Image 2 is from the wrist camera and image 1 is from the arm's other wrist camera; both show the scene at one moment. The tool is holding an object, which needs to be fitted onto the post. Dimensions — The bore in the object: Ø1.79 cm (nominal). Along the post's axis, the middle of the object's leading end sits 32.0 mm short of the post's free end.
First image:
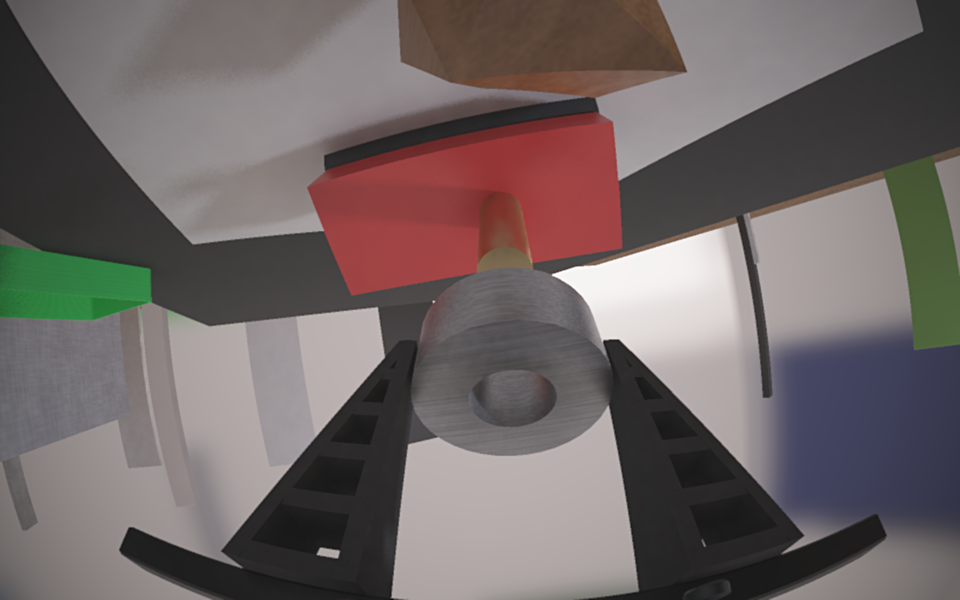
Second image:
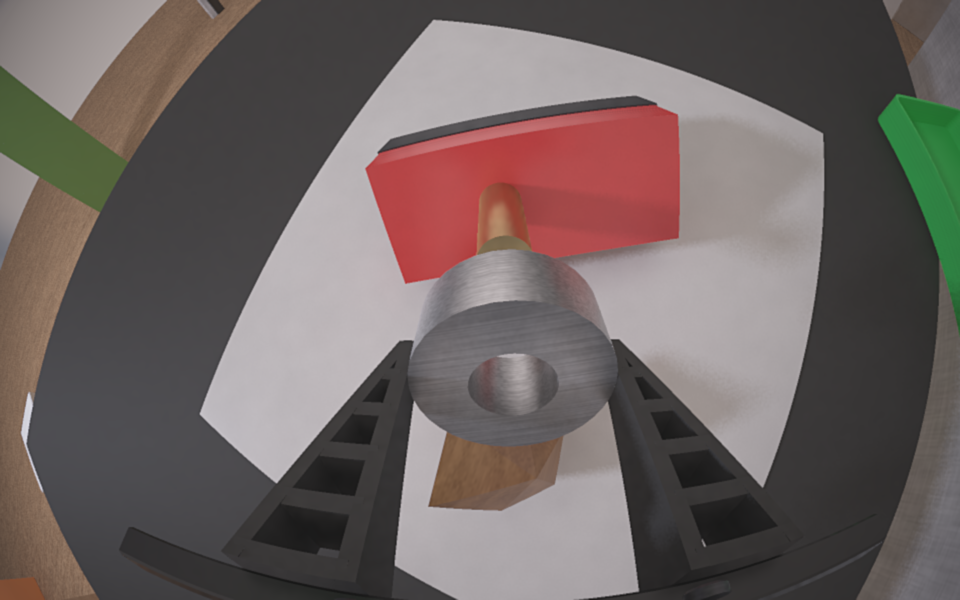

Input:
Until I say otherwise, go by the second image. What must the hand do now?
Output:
It's lined up and straight, so push it straight on.
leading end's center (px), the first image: (509, 343)
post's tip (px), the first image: (505, 272)
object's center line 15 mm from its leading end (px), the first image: (512, 390)
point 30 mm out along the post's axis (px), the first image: (509, 337)
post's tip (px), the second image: (505, 261)
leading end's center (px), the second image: (510, 329)
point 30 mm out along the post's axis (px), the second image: (509, 324)
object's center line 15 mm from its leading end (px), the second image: (512, 376)
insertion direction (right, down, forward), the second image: [0.02, -0.57, 0.82]
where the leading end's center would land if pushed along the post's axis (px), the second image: (505, 260)
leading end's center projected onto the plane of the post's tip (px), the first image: (504, 273)
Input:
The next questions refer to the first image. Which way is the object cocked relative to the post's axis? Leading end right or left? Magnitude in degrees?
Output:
0°
